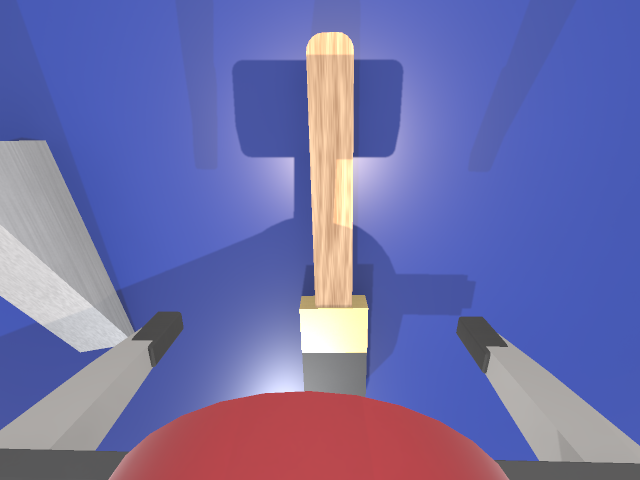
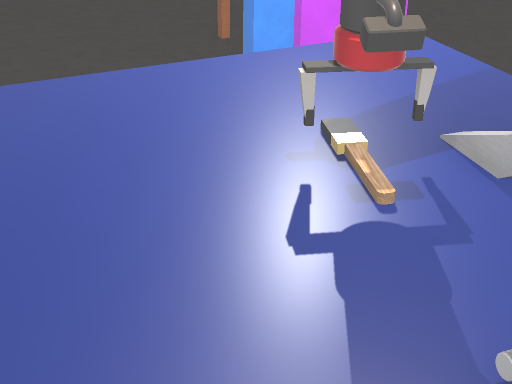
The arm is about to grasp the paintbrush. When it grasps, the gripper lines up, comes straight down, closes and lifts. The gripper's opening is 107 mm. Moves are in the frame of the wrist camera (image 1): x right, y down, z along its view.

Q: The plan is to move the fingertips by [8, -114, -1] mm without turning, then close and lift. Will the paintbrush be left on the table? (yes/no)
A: yes

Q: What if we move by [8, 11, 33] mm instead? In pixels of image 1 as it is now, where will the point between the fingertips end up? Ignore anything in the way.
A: [334, 326]

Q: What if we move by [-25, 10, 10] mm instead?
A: [260, 340]

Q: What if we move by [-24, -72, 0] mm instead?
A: [256, 138]

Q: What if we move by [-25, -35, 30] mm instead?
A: [269, 233]

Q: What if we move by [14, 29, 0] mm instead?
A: [355, 396]

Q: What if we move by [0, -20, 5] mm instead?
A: [319, 269]
